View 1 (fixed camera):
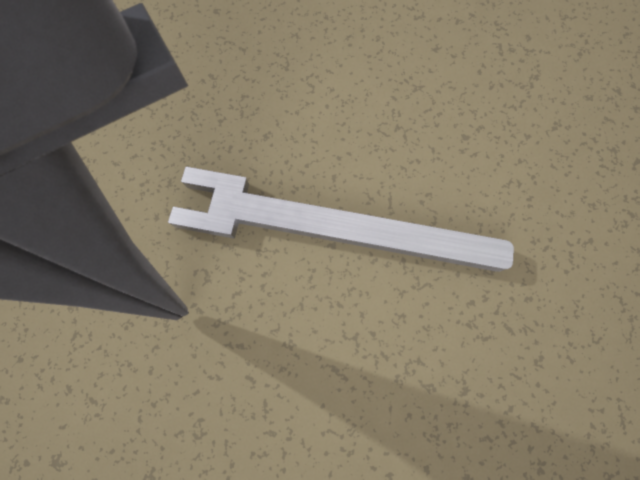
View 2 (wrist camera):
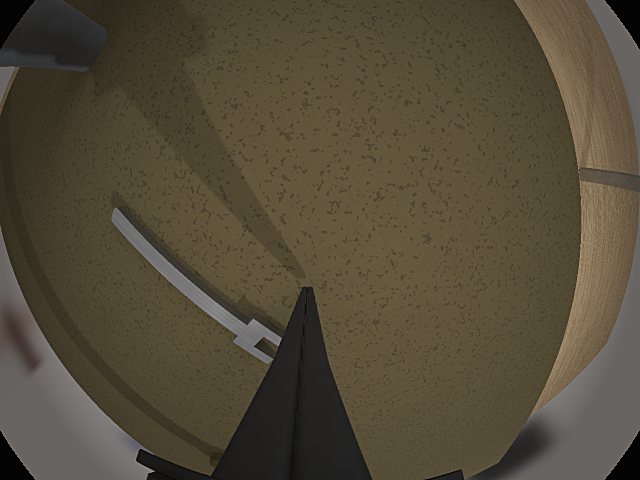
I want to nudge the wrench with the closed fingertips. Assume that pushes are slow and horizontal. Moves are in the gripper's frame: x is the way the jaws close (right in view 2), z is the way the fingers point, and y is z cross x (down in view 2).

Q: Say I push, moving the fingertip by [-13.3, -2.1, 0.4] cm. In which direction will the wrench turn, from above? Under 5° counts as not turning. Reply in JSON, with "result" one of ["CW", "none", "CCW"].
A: {"result": "CCW"}
